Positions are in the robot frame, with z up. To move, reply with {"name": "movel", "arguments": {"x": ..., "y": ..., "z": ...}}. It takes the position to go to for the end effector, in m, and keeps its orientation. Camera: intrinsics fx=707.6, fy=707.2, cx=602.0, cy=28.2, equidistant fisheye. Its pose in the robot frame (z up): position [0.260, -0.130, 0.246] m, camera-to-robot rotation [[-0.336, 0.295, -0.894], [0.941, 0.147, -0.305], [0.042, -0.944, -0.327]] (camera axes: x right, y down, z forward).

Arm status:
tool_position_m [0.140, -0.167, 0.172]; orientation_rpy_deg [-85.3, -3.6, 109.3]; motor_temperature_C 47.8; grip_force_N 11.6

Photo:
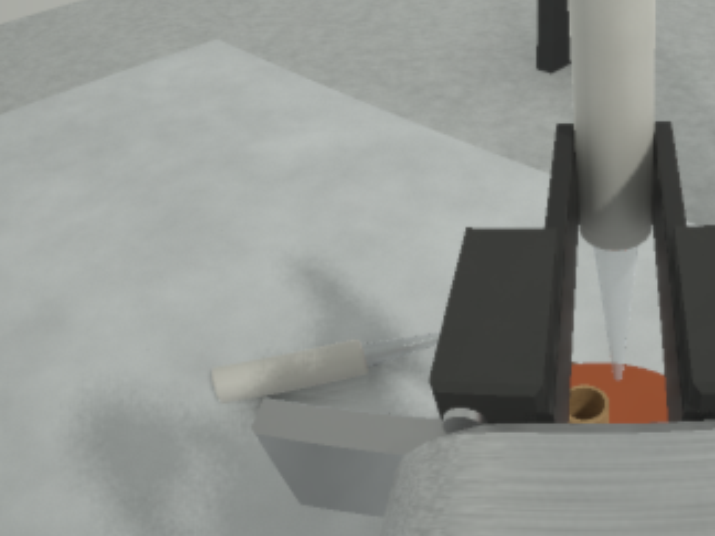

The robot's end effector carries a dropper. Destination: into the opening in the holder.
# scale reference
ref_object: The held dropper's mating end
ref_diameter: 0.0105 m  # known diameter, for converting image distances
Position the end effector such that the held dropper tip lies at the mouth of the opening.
{"name": "movel", "arguments": {"x": 0.143, "y": -0.175, "z": 0.161}}
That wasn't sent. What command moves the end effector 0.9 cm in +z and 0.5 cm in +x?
{"name": "movel", "arguments": {"x": 0.145, "y": -0.167, "z": 0.181}}
